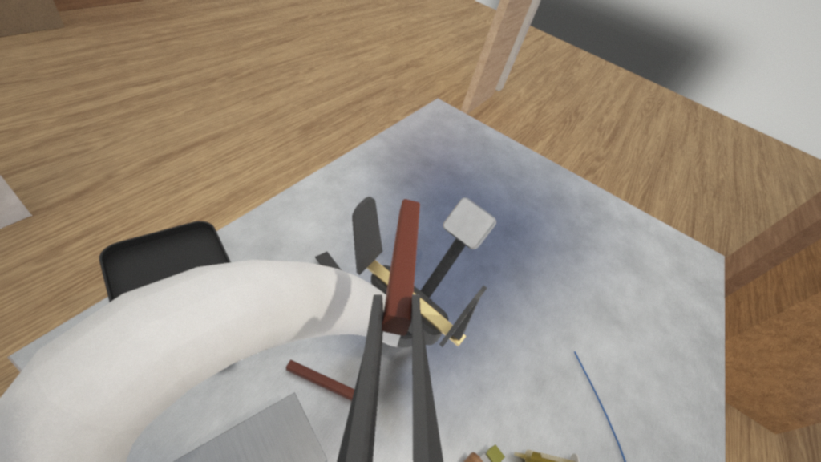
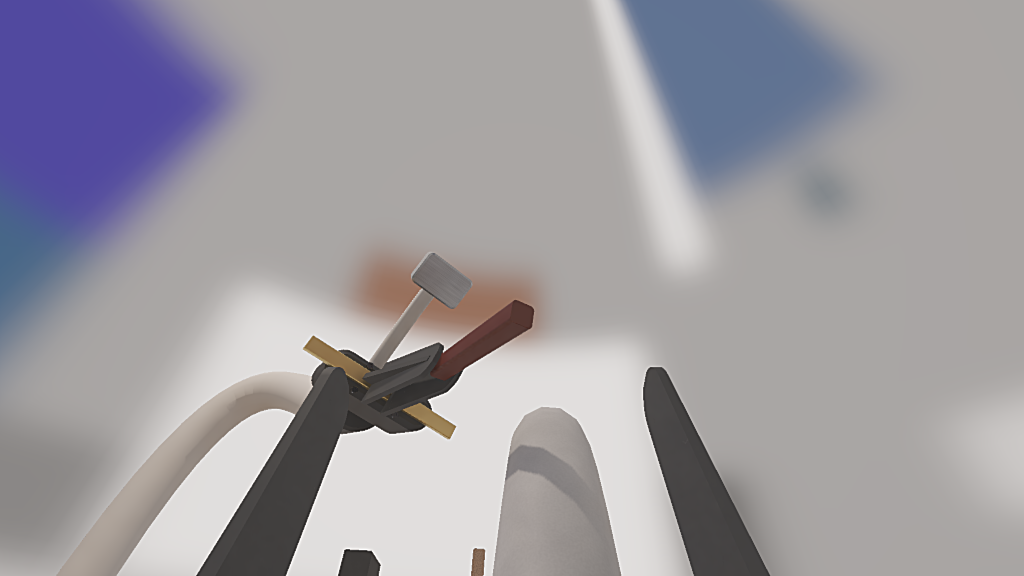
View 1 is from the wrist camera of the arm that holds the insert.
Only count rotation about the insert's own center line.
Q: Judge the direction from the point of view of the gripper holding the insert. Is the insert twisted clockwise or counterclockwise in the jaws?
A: Clockwise
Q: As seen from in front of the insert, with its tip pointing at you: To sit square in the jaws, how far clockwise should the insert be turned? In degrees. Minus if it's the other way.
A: +14
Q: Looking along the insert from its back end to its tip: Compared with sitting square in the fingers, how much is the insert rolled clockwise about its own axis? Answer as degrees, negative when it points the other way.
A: +14
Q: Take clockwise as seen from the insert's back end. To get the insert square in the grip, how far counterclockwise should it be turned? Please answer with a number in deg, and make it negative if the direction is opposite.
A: +14
